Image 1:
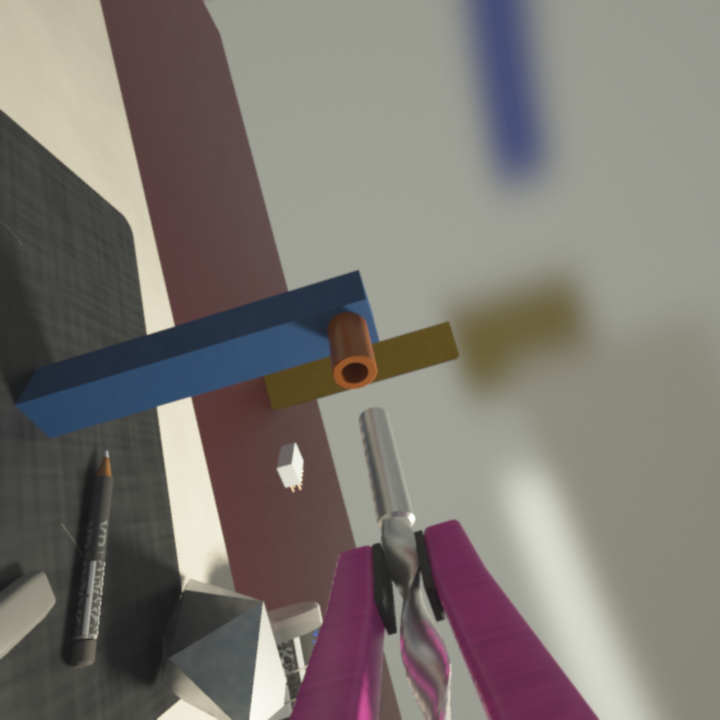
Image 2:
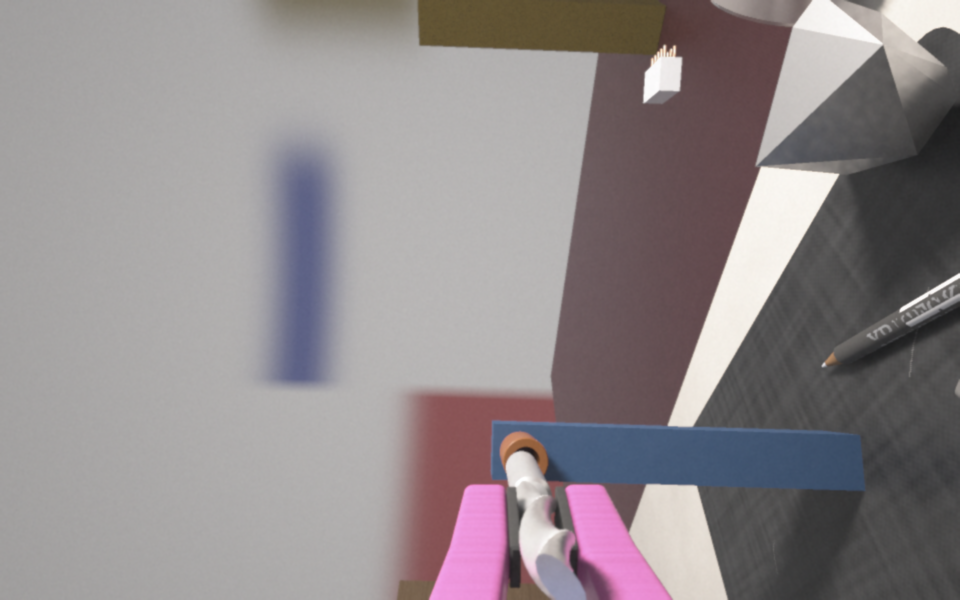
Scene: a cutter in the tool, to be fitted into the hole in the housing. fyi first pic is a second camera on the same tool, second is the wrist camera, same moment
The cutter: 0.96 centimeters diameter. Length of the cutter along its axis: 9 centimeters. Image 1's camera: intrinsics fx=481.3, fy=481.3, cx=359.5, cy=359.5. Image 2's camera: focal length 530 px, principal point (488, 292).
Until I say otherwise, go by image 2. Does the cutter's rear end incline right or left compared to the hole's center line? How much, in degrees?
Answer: 1° left

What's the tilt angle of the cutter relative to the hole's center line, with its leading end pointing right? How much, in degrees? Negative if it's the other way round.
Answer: 1

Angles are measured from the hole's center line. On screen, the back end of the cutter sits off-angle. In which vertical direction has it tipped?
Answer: Down

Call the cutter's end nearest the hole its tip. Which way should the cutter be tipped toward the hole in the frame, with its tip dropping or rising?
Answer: dropping

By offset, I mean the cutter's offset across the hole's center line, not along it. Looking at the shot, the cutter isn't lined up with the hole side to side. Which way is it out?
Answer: Left

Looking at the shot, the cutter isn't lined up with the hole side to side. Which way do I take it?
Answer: Right

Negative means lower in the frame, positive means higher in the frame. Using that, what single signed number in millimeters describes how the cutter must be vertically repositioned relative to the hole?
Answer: -1.0 mm

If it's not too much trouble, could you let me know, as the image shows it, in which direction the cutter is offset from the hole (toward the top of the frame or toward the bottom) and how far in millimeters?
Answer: Toward the top of the frame, 1.0 mm
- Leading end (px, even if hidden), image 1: (373, 416)
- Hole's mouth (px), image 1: (354, 373)
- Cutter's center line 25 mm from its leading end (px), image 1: (386, 477)
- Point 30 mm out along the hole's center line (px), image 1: (365, 436)
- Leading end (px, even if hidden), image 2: (521, 467)
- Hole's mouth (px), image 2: (525, 461)
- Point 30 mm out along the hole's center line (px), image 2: (534, 474)
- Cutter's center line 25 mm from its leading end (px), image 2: (527, 484)
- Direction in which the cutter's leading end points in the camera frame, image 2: [0.00, 0.15, 0.99]
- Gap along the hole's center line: 21.9 mm
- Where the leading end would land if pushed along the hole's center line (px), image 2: (516, 458)
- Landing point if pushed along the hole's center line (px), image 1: (364, 372)

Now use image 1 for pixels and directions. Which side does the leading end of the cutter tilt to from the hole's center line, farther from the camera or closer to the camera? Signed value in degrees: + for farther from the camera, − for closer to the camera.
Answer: 2

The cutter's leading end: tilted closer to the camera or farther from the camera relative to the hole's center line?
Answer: Farther
